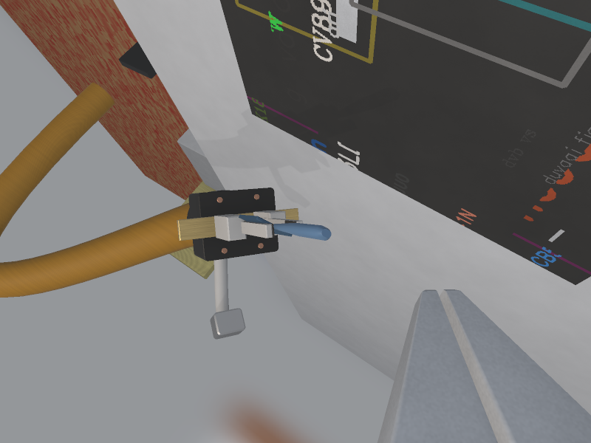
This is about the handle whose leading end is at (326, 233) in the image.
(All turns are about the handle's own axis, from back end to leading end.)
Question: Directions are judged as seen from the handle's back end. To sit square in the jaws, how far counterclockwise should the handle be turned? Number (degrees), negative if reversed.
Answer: -30

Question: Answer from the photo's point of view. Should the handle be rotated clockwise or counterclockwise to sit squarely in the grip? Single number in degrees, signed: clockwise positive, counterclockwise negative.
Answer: -30

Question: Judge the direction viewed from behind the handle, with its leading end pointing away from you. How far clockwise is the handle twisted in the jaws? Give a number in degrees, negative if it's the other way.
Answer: -30
